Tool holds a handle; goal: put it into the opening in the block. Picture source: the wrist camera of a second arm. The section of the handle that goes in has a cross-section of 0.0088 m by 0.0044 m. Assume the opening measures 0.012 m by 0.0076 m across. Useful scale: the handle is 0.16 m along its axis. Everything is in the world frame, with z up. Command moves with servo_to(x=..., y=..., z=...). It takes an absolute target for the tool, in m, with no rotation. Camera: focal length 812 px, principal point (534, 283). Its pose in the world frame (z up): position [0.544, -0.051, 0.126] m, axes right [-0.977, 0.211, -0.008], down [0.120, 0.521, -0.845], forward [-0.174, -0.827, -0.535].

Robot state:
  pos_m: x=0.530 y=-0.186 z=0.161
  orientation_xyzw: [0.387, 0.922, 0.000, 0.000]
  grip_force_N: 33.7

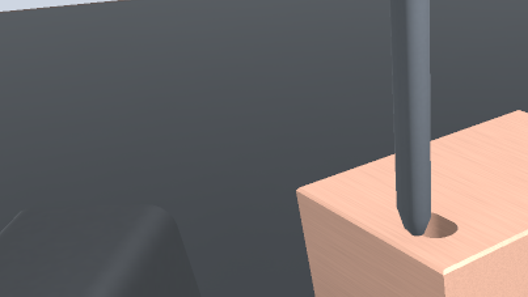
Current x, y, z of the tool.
x=0.530 y=-0.186 z=0.161
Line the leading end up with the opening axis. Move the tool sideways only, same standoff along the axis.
servo_to(x=0.527, y=-0.188, z=0.161)
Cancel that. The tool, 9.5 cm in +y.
servo_to(x=0.530, y=-0.091, z=0.161)
